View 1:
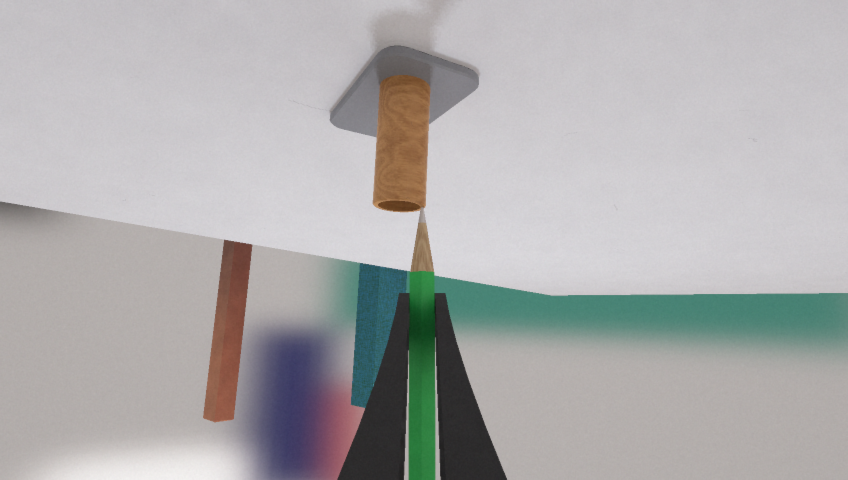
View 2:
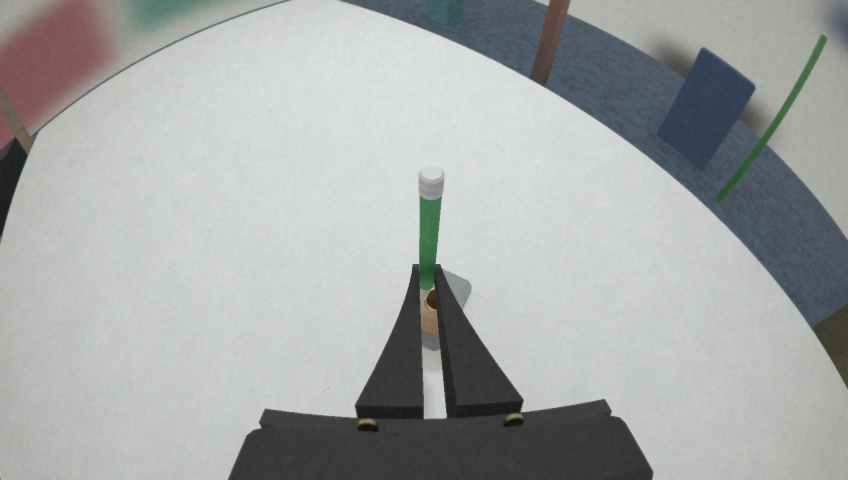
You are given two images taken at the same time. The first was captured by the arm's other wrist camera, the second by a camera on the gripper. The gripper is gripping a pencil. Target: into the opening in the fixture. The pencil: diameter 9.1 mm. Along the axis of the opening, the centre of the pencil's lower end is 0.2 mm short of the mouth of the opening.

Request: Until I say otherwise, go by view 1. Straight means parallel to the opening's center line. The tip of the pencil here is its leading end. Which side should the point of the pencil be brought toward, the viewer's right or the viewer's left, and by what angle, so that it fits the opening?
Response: The viewer's right, 2°

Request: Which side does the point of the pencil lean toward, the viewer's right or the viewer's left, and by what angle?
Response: The viewer's left, 2°

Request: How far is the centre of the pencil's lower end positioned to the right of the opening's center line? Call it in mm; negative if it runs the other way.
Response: +7.6

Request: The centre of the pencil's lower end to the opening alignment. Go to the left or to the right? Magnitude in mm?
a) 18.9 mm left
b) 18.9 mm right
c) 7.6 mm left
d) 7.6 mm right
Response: c
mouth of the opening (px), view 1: (399, 206)
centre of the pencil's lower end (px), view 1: (422, 207)
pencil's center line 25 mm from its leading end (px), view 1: (422, 283)
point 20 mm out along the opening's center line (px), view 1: (396, 266)
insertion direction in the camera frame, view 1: [0.04, -0.98, 0.18]
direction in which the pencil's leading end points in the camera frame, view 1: [0.00, -0.98, 0.20]
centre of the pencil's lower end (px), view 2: (425, 299)
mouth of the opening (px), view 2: (437, 299)
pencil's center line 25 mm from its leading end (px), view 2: (426, 280)
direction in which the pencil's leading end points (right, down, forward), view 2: [-0.02, 0.56, 0.83]
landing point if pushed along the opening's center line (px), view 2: (425, 299)
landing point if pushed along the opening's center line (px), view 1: (422, 207)
